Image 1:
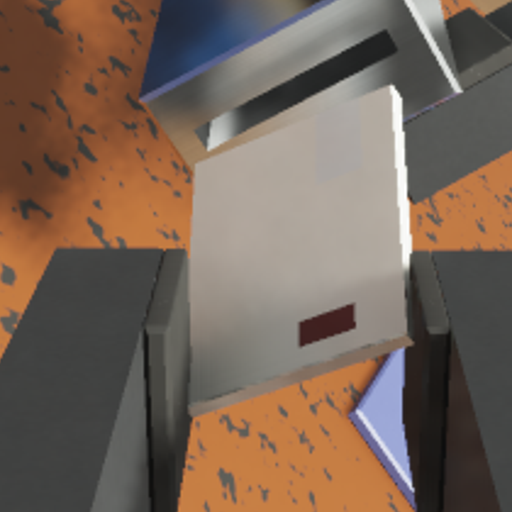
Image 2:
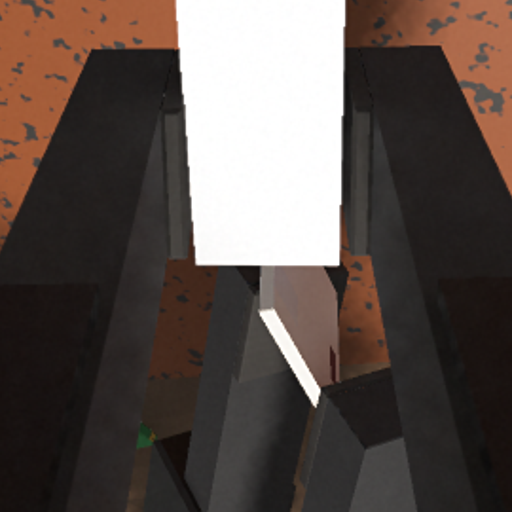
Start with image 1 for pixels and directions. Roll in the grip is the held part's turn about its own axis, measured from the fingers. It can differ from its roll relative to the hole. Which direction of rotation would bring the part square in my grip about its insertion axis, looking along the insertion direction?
Clockwise
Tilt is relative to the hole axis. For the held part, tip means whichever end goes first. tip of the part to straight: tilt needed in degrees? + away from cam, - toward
+20°
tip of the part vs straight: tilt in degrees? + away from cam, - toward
-20°
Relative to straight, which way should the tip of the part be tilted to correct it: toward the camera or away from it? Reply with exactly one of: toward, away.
away
